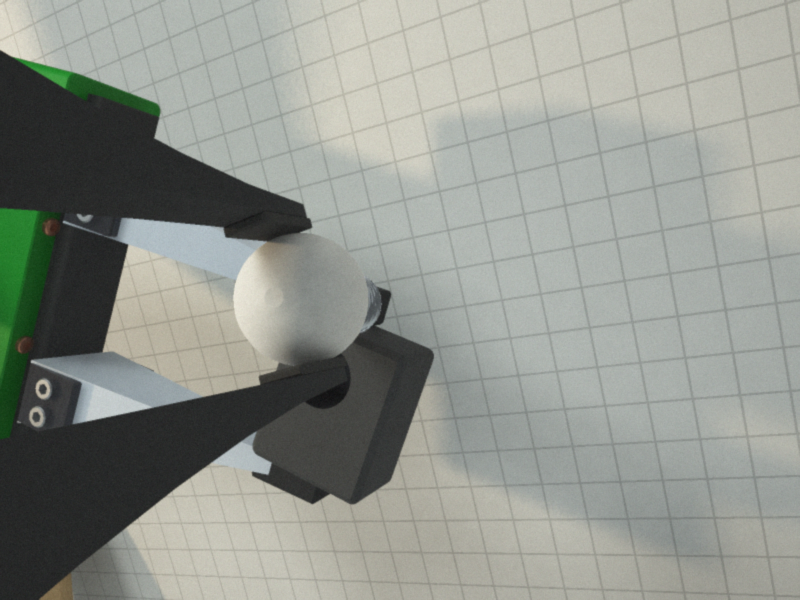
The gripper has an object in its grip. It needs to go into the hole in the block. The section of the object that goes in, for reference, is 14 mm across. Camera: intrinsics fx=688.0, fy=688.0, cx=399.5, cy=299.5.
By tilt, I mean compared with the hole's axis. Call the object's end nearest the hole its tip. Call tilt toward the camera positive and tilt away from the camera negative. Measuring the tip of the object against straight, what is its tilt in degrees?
-7°

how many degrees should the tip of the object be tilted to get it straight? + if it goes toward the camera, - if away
+7°

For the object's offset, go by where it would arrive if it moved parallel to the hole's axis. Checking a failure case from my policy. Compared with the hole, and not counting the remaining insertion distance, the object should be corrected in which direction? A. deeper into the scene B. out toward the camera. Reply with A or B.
A

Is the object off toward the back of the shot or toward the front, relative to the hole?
Toward the front

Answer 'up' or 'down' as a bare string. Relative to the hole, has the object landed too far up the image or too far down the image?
up

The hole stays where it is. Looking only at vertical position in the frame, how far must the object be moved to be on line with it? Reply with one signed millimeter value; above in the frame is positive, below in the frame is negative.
-15.4 mm
